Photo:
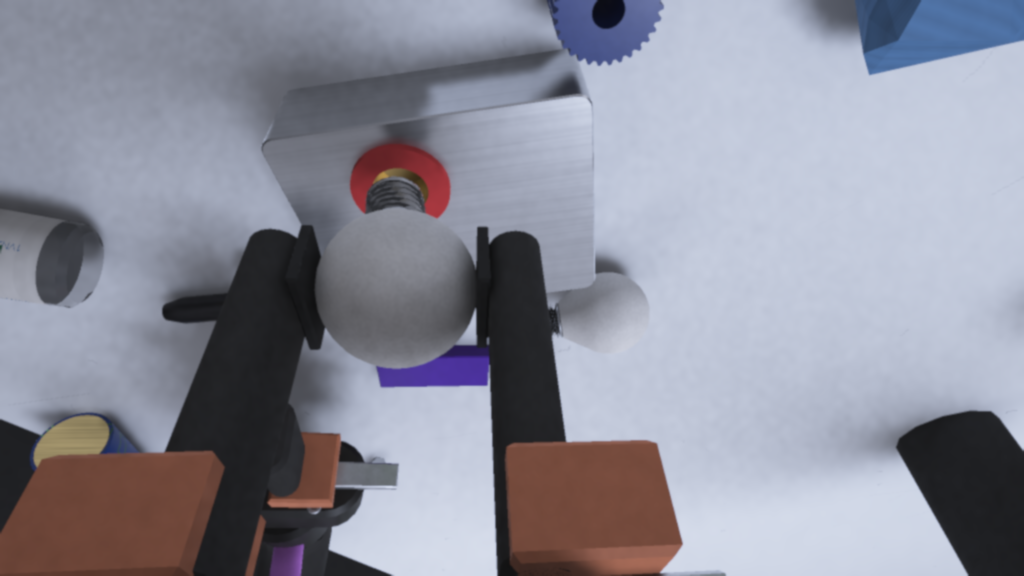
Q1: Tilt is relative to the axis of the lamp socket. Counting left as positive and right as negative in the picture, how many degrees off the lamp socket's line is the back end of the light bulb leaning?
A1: -5°
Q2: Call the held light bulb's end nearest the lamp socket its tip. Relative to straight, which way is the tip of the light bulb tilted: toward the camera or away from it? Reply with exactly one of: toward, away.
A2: away
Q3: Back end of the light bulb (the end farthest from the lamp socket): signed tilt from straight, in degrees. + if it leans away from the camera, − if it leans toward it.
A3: -7°
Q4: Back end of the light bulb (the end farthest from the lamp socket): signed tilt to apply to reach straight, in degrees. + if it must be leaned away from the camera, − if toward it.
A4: 7°
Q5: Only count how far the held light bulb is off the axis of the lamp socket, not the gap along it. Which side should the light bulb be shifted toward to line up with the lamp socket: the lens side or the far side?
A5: the far side
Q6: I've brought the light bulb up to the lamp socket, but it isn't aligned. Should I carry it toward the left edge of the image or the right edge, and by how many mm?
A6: The right edge, 1.1 mm
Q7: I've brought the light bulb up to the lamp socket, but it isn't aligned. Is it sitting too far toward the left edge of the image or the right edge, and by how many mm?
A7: The left edge, 1.1 mm
